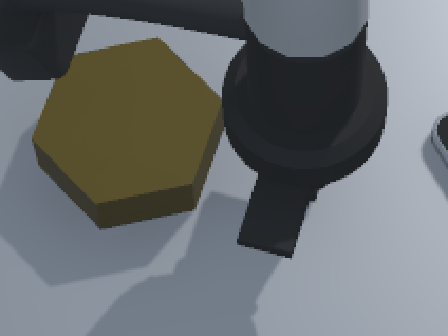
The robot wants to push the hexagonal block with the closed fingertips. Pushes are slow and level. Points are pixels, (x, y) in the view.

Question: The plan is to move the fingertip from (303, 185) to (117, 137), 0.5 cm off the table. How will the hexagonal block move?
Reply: It slides along with almost no turn.
